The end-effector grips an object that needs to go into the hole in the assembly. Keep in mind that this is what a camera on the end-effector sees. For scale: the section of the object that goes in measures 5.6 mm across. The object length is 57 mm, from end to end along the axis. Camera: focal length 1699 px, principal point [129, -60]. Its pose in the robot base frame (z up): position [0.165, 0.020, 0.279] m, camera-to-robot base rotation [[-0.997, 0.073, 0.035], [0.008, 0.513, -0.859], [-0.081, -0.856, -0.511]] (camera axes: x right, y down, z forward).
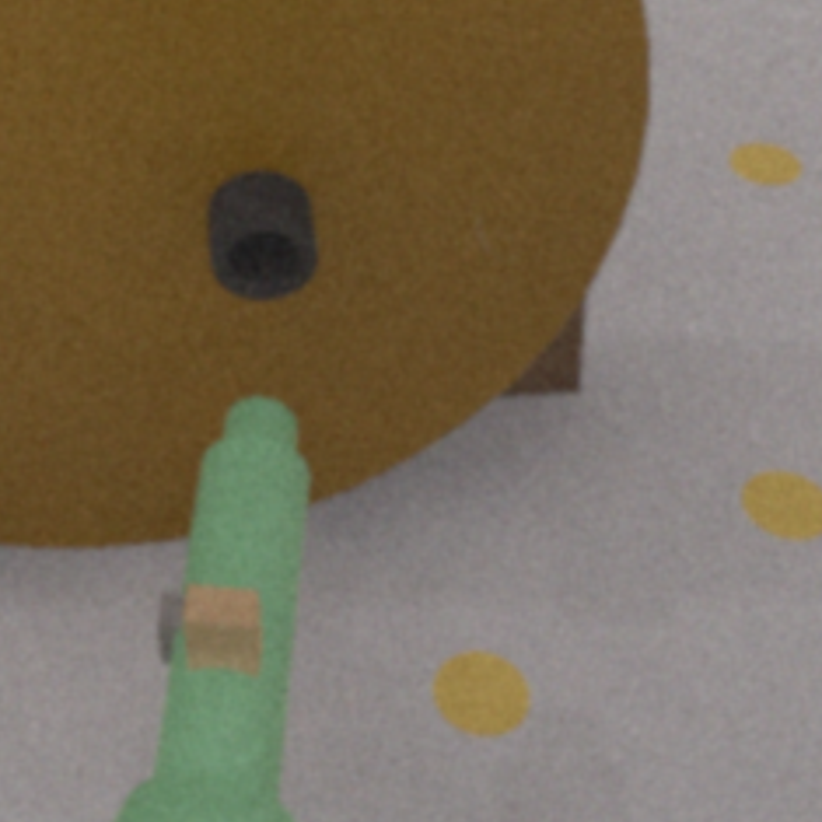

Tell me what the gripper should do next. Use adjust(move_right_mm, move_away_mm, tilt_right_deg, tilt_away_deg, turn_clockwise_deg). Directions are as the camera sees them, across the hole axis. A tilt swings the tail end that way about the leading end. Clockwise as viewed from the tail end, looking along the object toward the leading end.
adjust(1.3, -8.5, 9, -1, 0)
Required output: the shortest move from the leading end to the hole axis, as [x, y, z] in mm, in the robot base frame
[-1.1, 0.0, 8.6]
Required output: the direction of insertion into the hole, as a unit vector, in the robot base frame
[-0.01, -1.00, 0.00]
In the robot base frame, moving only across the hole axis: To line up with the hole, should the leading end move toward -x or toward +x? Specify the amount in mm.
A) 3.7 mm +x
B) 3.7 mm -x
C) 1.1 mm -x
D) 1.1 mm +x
C
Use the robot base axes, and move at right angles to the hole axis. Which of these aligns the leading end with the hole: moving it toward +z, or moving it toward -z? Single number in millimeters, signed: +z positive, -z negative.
8.6
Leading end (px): [262, 420]
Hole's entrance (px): [264, 260]
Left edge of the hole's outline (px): [228, 262]
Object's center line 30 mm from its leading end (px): [217, 774]
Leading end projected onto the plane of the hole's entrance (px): [255, 337]
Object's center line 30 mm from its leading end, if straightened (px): [291, 768]
